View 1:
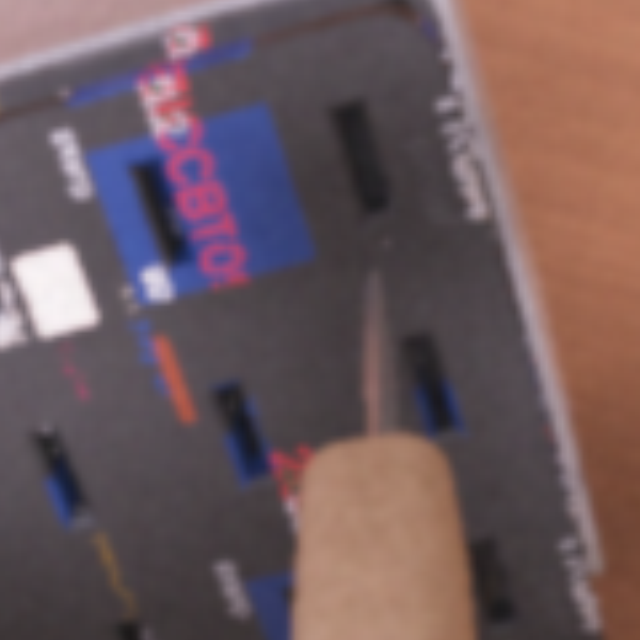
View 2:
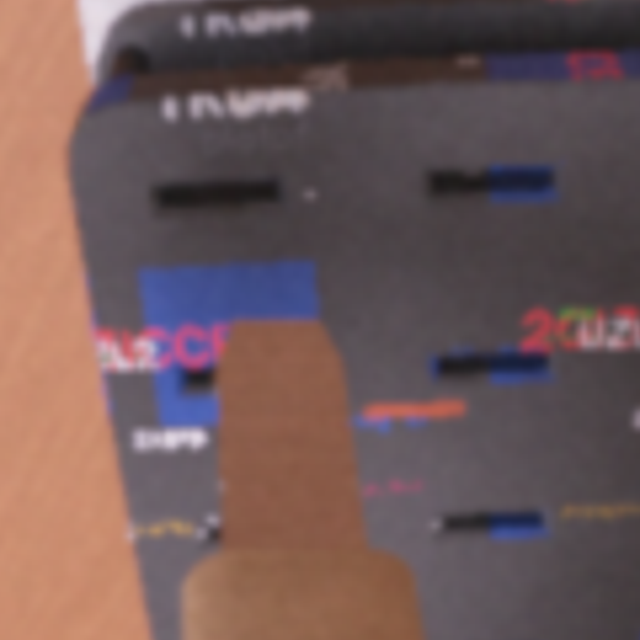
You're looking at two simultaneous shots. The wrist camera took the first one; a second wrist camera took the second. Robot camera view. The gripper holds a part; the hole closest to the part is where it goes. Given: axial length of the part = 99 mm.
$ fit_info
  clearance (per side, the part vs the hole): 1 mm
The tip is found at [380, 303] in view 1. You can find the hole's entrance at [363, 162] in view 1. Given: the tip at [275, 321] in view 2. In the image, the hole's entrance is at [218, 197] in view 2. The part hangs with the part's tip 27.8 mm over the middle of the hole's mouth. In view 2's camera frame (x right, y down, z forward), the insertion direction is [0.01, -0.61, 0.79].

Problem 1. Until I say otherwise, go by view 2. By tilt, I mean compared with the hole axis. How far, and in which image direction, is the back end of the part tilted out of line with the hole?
5° to the right
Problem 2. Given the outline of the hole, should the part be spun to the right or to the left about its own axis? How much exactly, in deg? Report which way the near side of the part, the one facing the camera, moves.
Left, 6 degrees
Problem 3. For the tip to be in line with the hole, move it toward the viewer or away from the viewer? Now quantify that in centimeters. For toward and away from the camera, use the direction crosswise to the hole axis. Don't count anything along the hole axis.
Away, 0.16 cm
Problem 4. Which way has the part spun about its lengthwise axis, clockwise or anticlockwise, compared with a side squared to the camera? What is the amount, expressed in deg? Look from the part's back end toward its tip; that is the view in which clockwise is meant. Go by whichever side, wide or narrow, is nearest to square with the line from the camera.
Clockwise, 5 degrees
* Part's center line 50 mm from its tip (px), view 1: [387, 576]
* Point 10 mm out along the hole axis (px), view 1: [361, 187]
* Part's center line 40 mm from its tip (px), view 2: [297, 582]
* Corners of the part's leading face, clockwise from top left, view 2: [233, 319], [317, 318], [317, 323], [233, 323]
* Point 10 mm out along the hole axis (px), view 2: [212, 240]
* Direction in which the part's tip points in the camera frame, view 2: [-0.08, -0.61, 0.79]
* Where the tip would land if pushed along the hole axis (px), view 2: [284, 192]
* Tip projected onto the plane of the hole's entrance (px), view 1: [382, 218]
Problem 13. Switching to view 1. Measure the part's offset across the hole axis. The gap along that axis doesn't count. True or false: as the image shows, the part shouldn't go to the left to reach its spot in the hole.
False
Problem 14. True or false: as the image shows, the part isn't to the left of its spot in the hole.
True
